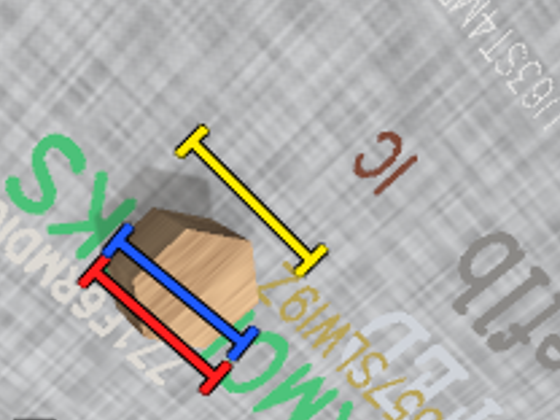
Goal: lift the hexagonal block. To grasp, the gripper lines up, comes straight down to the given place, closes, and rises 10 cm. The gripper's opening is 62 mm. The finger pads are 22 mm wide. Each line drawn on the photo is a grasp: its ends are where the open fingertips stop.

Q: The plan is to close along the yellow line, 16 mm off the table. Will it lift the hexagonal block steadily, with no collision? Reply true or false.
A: false
